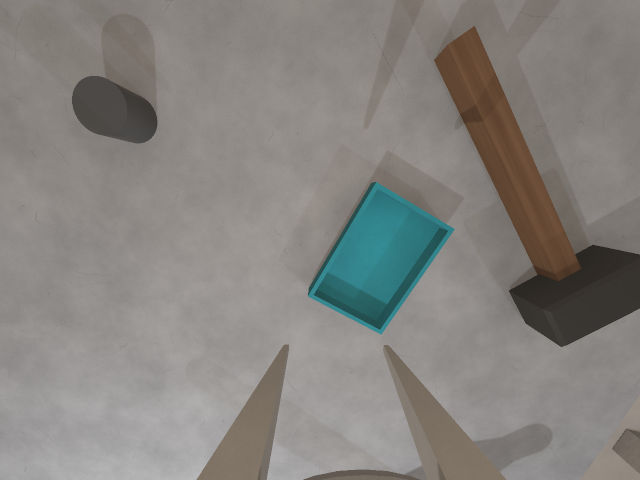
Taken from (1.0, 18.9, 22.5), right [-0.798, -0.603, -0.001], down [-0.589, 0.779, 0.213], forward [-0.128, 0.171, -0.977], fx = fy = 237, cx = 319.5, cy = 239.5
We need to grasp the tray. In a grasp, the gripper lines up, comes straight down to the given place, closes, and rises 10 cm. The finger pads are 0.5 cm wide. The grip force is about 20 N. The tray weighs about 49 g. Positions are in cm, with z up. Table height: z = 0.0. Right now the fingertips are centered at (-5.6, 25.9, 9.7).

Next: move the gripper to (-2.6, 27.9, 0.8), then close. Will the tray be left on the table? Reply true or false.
false

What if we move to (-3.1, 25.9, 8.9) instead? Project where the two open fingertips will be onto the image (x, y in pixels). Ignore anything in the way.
(259, 318) and (350, 318)

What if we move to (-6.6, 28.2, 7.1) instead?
(287, 353) and (365, 353)

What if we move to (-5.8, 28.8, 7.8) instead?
(272, 359) and (353, 359)
